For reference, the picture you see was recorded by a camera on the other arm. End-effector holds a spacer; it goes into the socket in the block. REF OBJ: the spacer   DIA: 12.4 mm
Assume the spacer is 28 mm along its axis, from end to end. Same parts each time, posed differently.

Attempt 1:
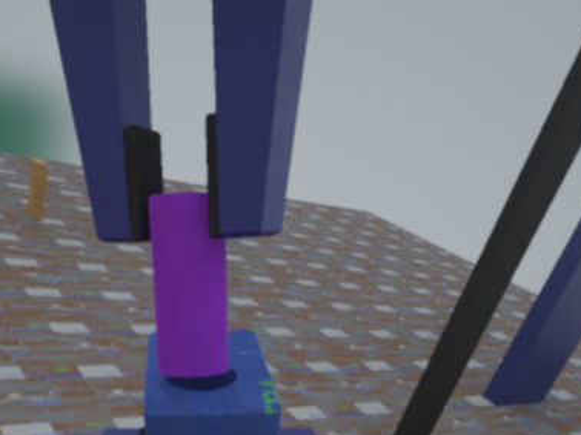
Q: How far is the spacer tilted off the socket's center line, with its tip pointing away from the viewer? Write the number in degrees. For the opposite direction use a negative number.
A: -12.9
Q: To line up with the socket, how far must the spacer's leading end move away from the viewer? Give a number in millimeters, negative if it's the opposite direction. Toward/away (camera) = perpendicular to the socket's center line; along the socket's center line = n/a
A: +2.1
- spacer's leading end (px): [193, 370]
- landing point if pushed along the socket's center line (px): [193, 380]

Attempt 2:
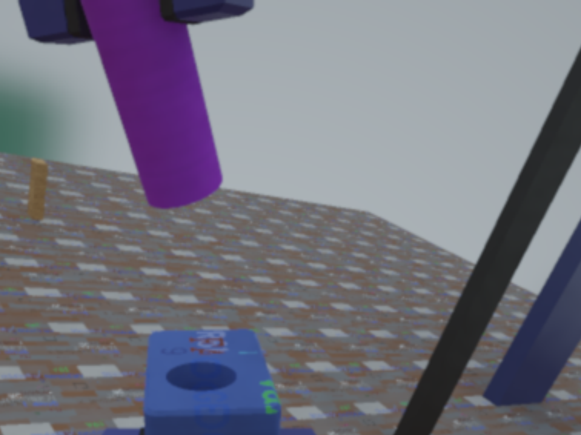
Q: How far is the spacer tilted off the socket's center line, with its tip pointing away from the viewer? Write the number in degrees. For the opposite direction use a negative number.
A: +14.5
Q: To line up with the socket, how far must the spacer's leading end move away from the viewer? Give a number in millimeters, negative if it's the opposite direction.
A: -1.3
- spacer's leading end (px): [184, 188]
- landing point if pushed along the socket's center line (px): [188, 373]

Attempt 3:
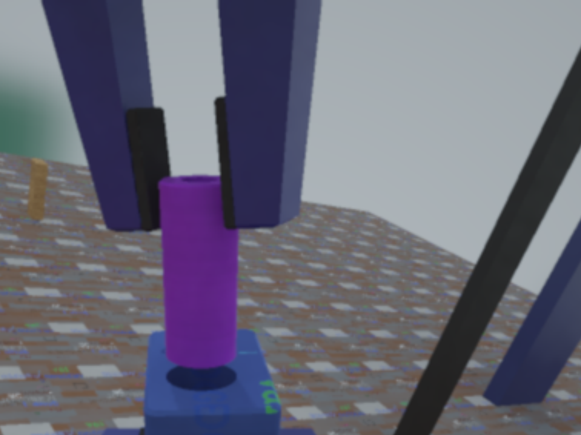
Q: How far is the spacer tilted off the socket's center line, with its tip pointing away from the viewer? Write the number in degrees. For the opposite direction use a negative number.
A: 0.0
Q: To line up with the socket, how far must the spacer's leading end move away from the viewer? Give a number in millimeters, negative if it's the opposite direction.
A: +0.1
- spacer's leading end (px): [201, 354]
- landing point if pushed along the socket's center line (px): [201, 376]

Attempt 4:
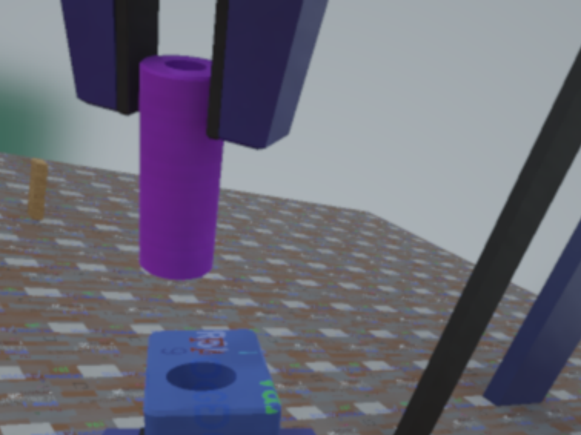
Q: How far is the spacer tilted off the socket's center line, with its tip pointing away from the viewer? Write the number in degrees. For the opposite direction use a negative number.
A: +12.9
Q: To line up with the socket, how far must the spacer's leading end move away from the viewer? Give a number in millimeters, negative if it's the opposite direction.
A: -2.4
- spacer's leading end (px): [176, 261]
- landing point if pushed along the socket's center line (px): [179, 370]
